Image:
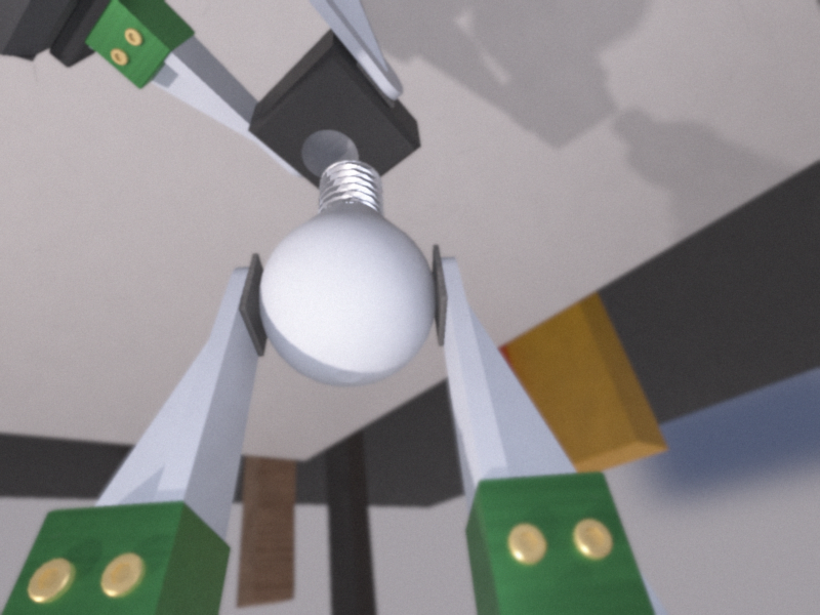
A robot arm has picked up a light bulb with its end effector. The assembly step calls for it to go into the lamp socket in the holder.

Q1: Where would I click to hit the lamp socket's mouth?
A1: (330,156)
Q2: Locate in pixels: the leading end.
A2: (351,184)
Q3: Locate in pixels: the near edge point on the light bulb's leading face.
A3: (353,160)
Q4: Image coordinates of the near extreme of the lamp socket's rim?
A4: (331,130)
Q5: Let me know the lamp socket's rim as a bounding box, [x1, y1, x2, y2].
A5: [301, 130, 357, 179]
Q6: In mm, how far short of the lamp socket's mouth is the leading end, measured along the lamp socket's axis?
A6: 29.8 mm
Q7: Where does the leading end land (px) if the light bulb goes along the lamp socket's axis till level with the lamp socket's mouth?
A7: (353,127)
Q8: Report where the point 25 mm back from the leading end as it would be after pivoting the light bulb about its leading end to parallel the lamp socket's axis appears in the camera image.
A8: (350,248)
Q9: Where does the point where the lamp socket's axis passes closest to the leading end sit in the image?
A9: (325,214)
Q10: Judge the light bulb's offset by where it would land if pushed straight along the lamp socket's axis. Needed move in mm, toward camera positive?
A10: -10.8 mm
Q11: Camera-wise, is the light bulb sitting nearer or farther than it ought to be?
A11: nearer
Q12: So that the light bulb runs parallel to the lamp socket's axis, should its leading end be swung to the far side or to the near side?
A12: Far side
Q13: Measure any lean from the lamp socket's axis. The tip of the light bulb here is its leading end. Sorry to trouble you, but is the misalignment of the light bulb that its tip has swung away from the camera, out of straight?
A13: No
